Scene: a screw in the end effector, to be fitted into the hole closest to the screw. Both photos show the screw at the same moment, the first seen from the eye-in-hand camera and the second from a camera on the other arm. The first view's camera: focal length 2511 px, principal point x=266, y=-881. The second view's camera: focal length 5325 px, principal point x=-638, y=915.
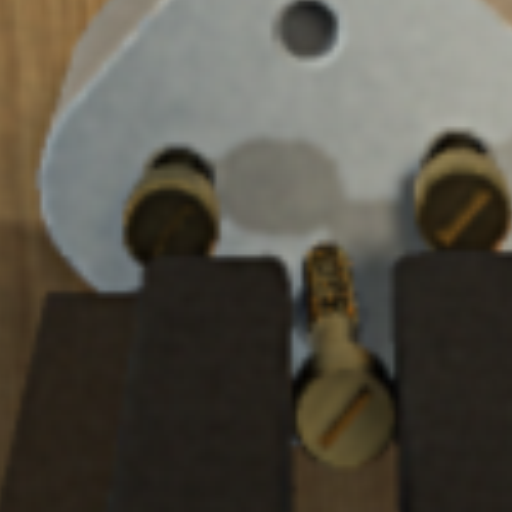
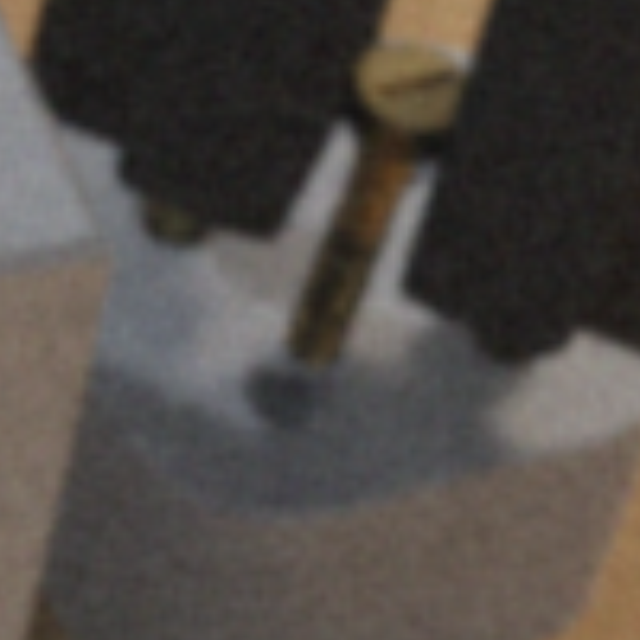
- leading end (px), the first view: x=326, y=265
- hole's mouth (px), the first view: x=327, y=314
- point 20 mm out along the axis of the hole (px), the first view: x=325, y=488
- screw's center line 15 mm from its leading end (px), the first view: x=341, y=385
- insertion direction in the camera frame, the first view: [0.03, 0.02, 1.00]
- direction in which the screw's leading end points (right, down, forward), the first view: [-0.03, 0.02, 1.00]
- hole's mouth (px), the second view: x=288, y=392
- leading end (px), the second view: x=311, y=346
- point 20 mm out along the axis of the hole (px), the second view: x=373, y=100
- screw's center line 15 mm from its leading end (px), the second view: x=394, y=137
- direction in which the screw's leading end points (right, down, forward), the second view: [-0.10, 0.54, 0.83]
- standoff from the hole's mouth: 0 mm
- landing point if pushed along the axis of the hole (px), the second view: x=311, y=349
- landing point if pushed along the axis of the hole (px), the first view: x=326, y=263
